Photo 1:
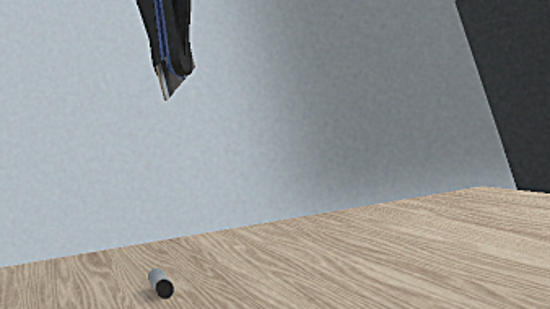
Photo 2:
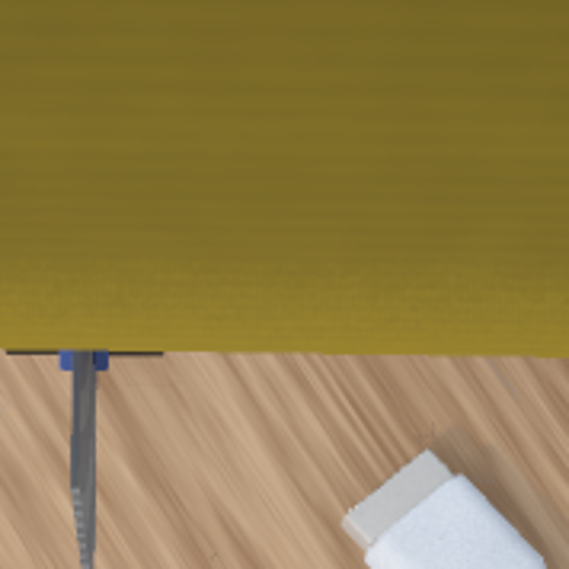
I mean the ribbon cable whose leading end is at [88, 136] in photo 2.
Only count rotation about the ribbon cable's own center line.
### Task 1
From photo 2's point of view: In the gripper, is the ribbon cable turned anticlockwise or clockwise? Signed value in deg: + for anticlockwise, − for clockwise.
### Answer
5
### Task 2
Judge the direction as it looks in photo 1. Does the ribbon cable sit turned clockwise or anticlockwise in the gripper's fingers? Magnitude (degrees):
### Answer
Clockwise, 5°
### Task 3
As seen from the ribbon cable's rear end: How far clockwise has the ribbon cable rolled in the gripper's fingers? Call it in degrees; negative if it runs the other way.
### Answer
-5
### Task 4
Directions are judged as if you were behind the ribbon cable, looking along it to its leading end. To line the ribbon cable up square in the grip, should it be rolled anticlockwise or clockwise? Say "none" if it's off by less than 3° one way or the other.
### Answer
Clockwise
